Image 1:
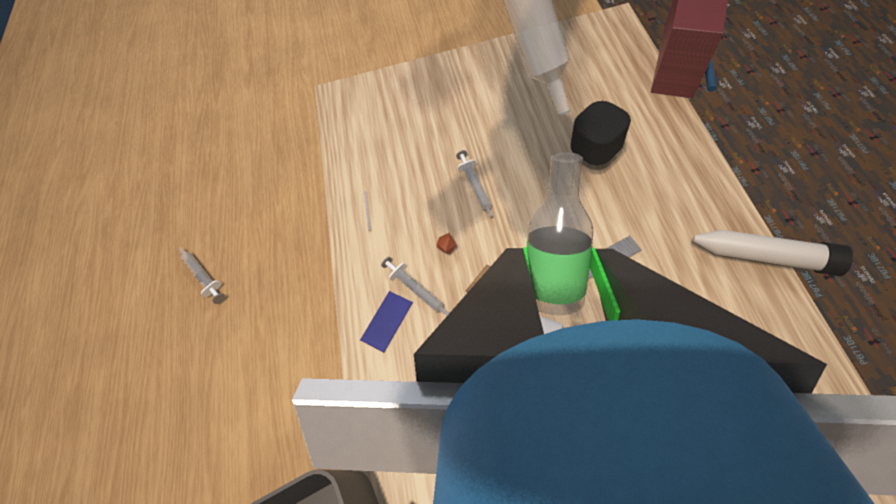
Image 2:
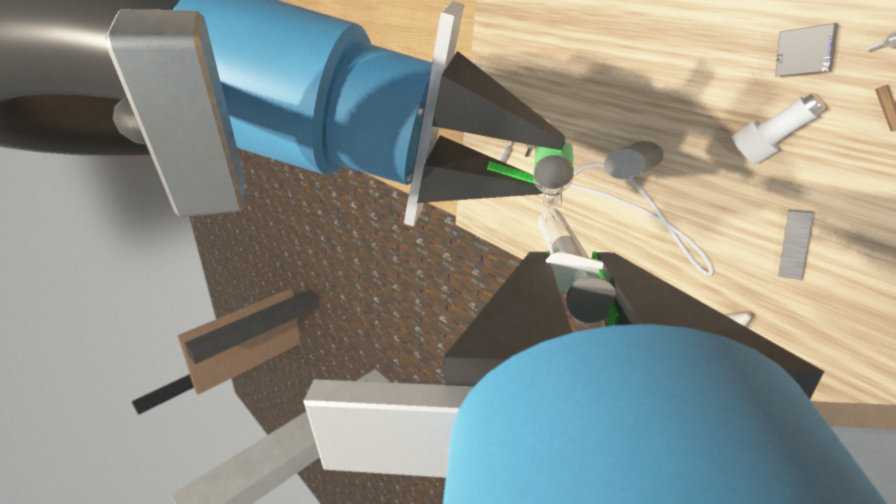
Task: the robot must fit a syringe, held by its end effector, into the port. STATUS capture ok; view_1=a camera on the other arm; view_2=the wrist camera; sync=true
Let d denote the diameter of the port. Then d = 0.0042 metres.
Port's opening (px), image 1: (566, 156)
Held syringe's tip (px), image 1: (564, 113)
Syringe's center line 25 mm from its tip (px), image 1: (529, 9)
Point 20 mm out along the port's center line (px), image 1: (573, 76)
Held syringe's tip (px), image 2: (547, 213)
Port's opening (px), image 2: (552, 202)
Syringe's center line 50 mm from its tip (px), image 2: (569, 256)
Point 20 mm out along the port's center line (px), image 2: (551, 231)
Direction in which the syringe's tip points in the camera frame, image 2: [0.07, -0.34, 0.94]
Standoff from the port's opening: 11.8 mm
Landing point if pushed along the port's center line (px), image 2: (547, 197)
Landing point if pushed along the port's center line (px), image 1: (560, 159)
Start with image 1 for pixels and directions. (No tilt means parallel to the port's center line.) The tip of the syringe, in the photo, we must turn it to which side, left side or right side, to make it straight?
left
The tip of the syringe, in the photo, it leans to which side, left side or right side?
right
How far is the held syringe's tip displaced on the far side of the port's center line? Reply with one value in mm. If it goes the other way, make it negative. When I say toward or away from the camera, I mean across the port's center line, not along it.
-3.2
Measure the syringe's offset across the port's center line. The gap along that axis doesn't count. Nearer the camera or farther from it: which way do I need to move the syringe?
Farther from it.
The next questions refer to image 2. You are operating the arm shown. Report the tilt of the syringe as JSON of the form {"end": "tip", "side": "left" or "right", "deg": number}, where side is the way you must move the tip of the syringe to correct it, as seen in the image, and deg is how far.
{"end": "tip", "side": "right", "deg": 8}
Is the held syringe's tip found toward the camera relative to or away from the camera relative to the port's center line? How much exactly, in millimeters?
Toward, 2.9 mm
